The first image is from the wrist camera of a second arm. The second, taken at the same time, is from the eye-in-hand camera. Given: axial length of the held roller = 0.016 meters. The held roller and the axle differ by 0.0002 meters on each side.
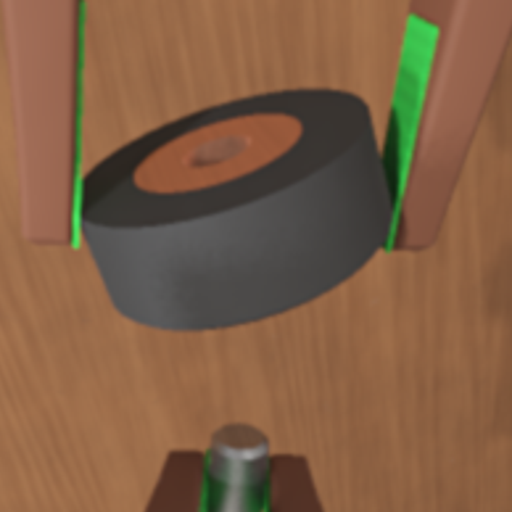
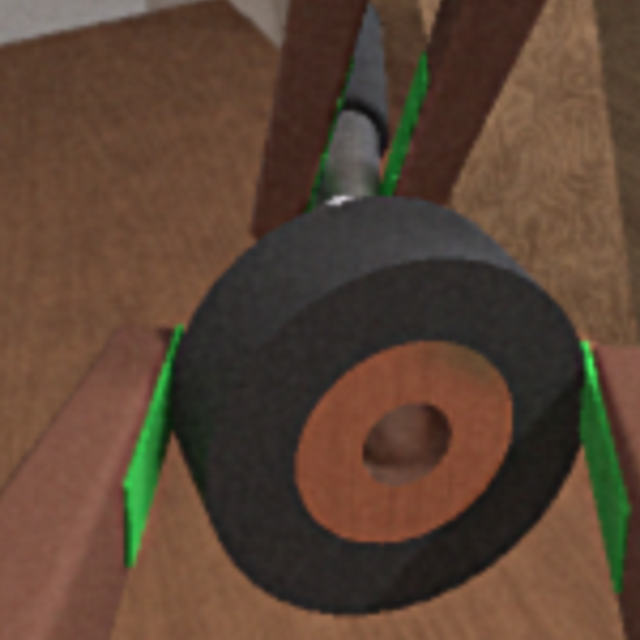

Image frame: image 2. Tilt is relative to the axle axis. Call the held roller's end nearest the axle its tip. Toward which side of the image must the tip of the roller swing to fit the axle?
Right
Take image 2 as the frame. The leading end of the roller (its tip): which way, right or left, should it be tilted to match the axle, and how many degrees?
Right, 20.2°
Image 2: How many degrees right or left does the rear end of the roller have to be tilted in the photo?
20.2° left.
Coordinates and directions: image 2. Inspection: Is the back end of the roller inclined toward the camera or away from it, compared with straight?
The back end is inclined 1.5° away from the camera.
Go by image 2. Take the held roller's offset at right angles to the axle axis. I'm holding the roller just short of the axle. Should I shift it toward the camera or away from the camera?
I should shift it toward the camera.
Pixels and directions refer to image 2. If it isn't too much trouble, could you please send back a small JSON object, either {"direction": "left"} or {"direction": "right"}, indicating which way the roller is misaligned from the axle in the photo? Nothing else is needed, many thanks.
{"direction": "right"}
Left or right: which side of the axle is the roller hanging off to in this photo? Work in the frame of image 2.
right
